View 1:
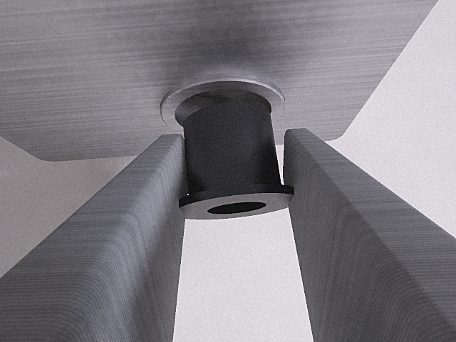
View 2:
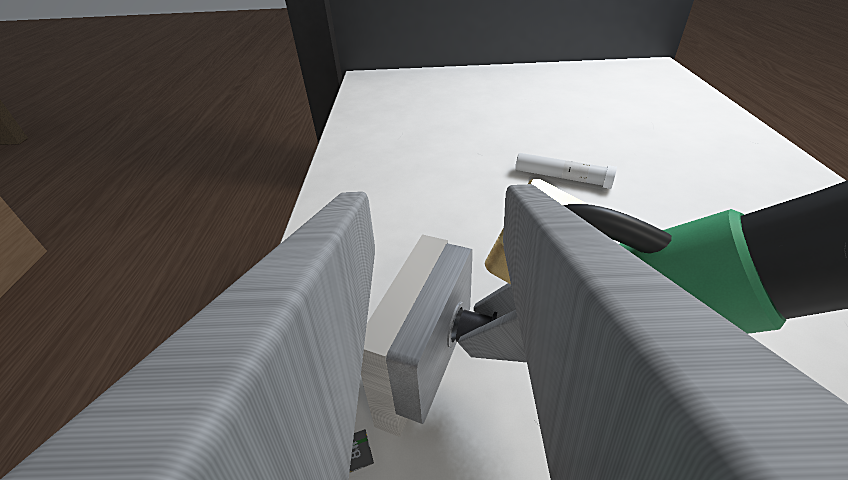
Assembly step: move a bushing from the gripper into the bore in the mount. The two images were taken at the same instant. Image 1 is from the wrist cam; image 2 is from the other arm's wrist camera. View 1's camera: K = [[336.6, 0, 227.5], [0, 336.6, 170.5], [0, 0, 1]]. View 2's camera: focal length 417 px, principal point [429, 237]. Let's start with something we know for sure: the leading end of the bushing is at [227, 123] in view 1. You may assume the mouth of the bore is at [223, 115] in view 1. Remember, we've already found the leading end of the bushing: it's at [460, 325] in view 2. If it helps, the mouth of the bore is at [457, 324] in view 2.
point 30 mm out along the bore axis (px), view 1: [230, 224]
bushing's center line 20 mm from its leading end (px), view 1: [235, 194]
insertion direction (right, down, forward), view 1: [-0.07, -0.95, 0.31]
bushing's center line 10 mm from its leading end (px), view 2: [473, 329]
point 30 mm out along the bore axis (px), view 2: [497, 336]
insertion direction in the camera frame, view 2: [-0.93, -0.21, 0.30]
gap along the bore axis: 2.2 mm
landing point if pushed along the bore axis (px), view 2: [457, 324]
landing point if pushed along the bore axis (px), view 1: [226, 116]

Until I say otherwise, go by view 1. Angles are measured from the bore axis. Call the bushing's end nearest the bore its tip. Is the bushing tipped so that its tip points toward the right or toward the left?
Its tip points toward the left.

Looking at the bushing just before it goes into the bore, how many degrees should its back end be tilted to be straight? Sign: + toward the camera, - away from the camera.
+2°

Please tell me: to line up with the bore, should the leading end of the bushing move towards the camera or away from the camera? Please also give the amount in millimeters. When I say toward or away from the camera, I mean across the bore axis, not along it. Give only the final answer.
towards, 0.9 mm

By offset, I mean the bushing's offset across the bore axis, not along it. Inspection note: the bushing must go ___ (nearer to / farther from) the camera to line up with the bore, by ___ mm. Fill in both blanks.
Nearer to, 0.9 mm
